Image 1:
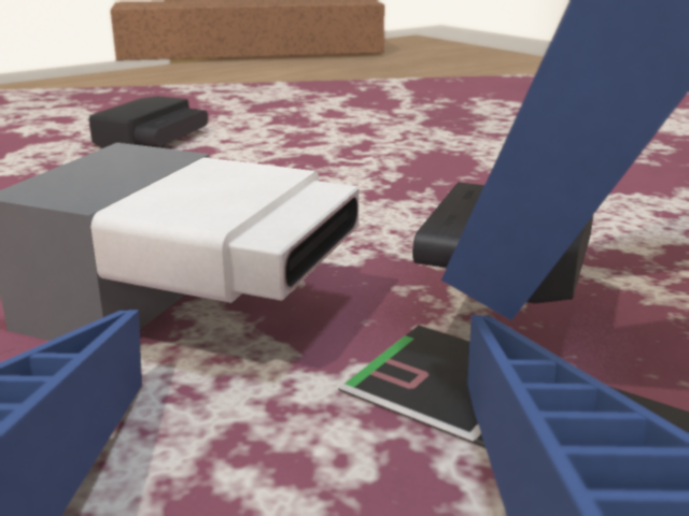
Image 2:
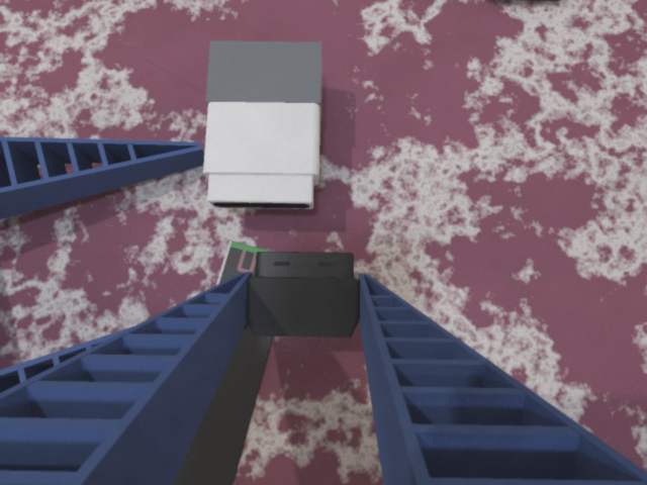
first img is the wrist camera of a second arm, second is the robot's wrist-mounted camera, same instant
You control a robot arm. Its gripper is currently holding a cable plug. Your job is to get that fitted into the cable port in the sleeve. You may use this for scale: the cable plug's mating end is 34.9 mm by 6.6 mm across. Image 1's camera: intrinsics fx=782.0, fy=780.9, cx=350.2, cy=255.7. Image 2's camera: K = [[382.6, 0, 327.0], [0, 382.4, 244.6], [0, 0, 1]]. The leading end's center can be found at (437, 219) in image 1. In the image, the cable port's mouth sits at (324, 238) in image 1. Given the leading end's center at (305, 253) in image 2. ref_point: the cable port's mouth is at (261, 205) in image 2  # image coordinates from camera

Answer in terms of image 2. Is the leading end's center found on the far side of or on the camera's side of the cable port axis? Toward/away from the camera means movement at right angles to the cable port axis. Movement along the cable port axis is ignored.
camera's side
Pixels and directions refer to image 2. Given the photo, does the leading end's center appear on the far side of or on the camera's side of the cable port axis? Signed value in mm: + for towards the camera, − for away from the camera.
2.5
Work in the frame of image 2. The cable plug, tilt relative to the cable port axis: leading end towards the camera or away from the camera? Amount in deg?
0°
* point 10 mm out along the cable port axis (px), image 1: (374, 246)
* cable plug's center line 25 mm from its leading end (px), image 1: (565, 237)
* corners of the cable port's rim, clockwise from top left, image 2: (211, 202), (308, 203), (309, 208), (216, 207)
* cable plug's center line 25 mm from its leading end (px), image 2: (303, 324)
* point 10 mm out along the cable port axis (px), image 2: (260, 232)
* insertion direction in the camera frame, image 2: [0.01, -0.99, 0.17]
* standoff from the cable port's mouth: 17.6 mm
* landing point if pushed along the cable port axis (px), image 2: (306, 205)
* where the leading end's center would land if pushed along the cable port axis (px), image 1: (355, 208)
